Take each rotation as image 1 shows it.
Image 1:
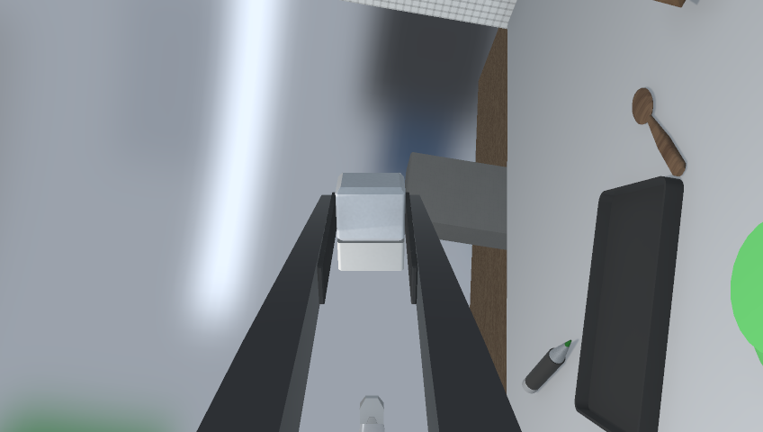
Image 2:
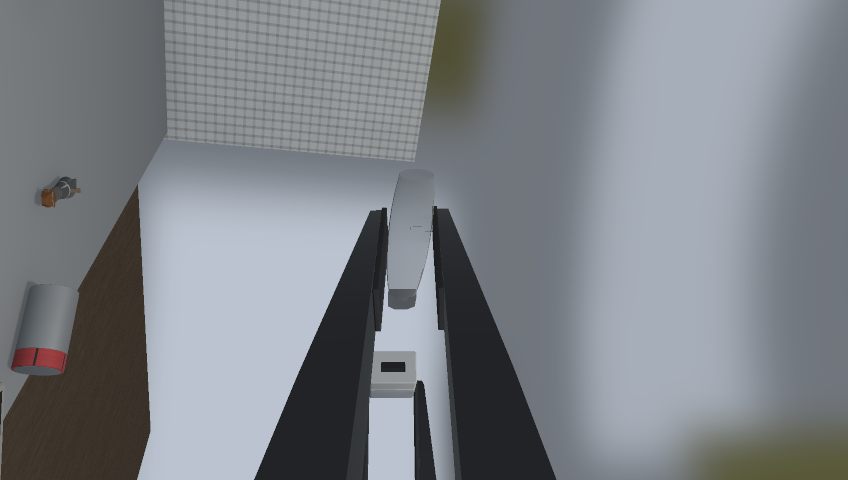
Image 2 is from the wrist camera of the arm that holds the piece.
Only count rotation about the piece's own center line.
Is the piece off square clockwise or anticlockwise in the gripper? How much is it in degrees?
0 deg
